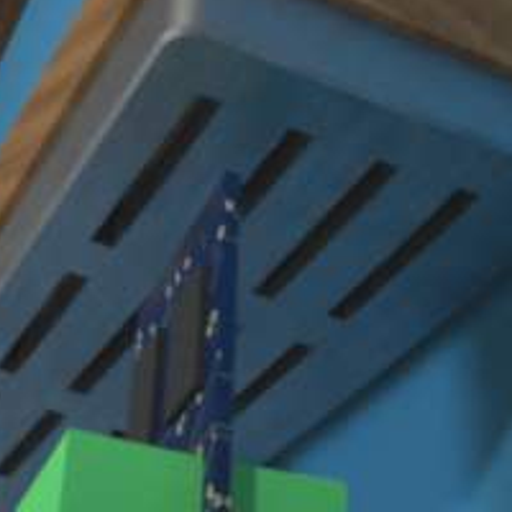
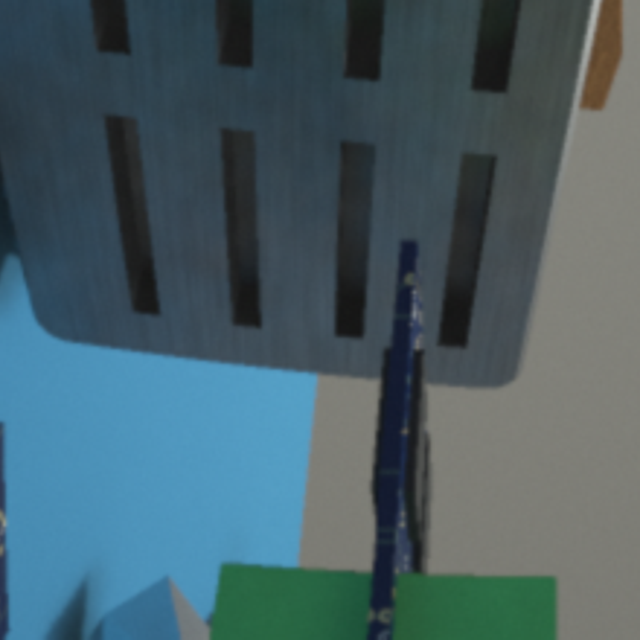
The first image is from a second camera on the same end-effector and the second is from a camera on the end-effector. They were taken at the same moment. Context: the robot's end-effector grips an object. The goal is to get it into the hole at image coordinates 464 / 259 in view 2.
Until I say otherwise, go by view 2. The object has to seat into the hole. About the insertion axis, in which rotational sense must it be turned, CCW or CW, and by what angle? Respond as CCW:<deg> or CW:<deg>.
CW:6
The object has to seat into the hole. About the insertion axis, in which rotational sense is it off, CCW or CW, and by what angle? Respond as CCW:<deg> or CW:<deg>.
CCW:6
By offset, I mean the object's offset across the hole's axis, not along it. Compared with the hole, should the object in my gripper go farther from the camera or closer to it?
It should go closer to the camera.
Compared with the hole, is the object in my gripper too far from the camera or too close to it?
It's too far from the camera.
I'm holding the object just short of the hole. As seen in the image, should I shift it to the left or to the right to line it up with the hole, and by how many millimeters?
To the right, 5 mm
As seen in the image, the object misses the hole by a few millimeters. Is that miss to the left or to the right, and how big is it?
To the left, 5 mm
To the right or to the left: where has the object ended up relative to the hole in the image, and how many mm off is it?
To the left, 5 mm
